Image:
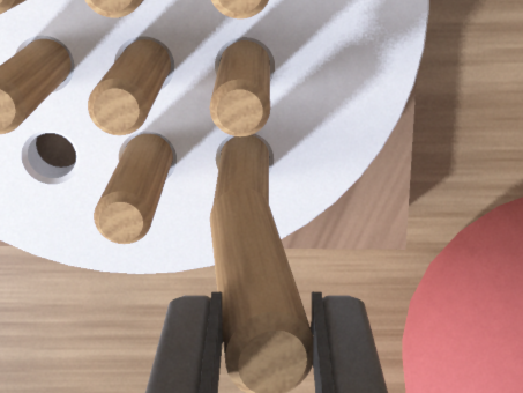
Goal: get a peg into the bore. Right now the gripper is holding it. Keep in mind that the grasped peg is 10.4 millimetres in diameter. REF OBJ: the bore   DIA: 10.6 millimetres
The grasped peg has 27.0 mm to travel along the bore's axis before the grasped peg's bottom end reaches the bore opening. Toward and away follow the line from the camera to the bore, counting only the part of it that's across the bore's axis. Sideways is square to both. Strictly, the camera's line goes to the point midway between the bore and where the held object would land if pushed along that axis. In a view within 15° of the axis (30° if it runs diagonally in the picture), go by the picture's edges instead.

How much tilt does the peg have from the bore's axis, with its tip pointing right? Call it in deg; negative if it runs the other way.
-5

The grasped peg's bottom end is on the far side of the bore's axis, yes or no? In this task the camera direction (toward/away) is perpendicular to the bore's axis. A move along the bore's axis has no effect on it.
No

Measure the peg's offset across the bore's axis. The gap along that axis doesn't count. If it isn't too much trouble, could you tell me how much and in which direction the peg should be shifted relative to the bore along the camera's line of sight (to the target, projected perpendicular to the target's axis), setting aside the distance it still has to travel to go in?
19.6 mm away from the camera

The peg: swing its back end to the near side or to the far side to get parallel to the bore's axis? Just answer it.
Far side

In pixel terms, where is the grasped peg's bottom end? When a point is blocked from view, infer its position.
[239, 213]

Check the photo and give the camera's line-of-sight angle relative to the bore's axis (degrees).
32

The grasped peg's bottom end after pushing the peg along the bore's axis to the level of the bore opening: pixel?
[245, 144]

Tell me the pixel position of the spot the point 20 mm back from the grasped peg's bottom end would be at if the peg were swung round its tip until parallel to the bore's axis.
[233, 293]
